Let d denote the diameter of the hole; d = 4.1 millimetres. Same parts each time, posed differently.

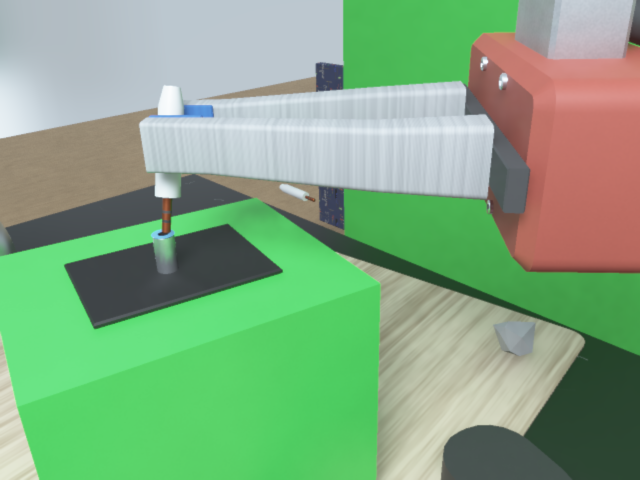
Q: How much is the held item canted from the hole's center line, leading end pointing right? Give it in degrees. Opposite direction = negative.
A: -10
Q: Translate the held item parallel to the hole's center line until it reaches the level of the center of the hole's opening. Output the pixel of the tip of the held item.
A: (166,234)

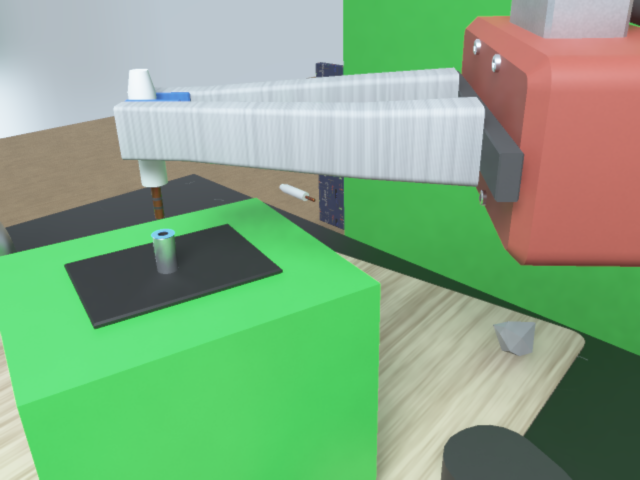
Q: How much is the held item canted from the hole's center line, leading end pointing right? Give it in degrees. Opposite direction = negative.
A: 0
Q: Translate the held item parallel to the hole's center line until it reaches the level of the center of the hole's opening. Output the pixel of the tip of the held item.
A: (162,234)

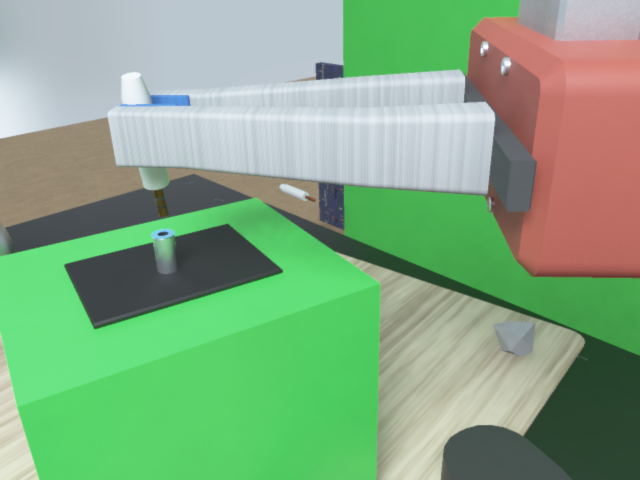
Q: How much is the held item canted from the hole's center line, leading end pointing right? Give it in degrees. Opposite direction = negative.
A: 4
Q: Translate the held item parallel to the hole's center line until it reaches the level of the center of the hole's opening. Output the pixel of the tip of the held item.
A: (166,233)

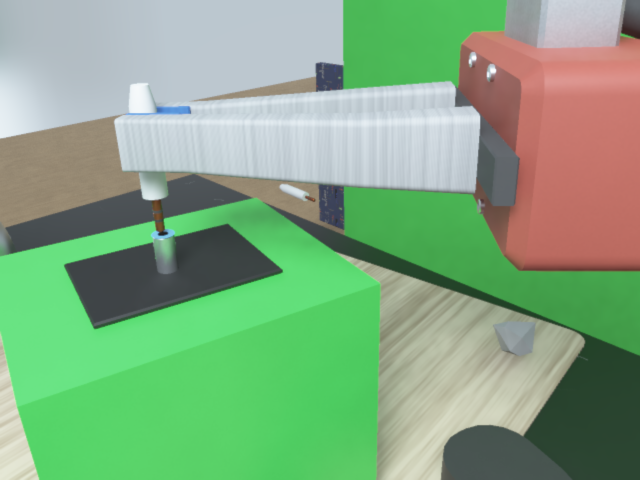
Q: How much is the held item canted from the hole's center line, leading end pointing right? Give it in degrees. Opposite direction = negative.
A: 0
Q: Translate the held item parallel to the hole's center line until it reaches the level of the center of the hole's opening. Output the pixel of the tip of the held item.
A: (161,234)

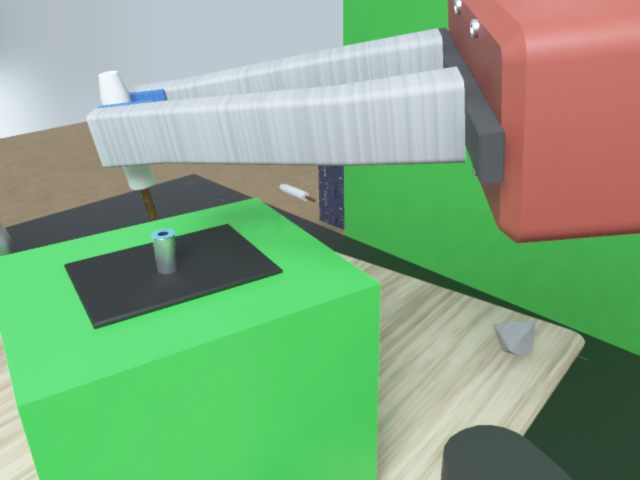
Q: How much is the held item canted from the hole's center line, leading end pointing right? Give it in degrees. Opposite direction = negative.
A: 8
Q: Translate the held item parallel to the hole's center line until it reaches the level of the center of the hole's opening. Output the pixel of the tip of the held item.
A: (156,236)

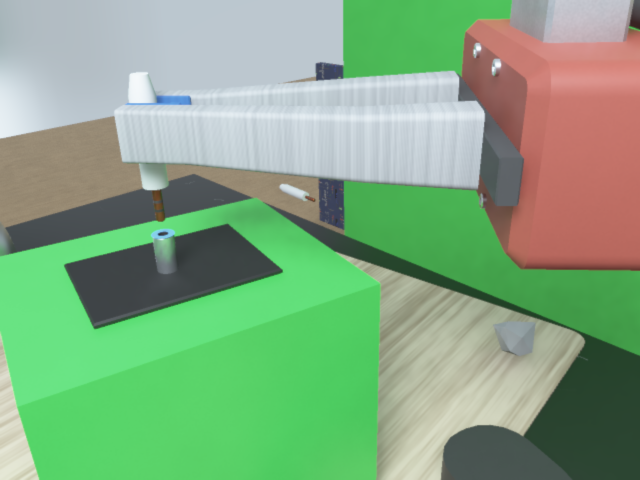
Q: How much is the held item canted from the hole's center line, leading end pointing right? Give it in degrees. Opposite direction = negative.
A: 0
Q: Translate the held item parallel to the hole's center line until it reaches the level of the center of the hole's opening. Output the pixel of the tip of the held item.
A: (162,233)

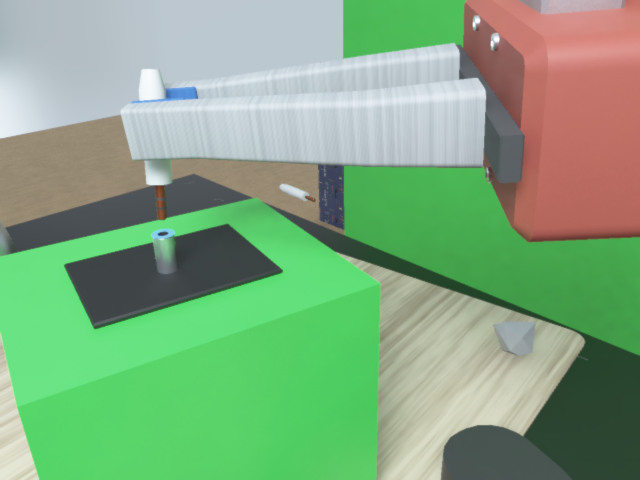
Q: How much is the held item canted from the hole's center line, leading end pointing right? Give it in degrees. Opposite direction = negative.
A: -4
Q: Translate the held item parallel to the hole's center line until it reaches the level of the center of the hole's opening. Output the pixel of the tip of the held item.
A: (164,234)

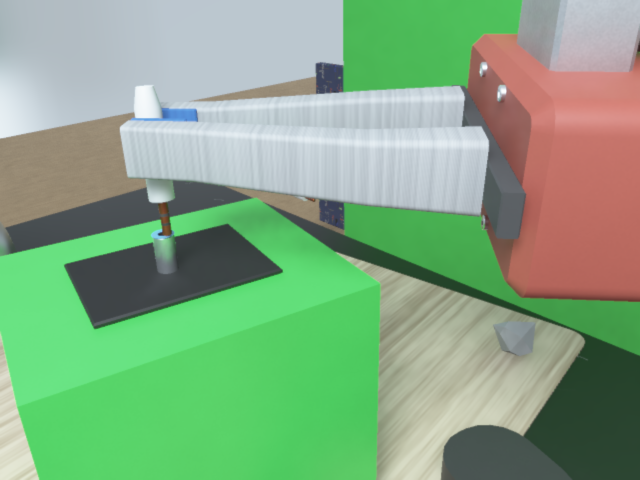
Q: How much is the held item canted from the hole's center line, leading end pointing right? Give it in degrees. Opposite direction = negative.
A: 0
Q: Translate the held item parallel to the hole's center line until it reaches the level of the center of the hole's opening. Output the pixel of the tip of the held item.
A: (168,238)
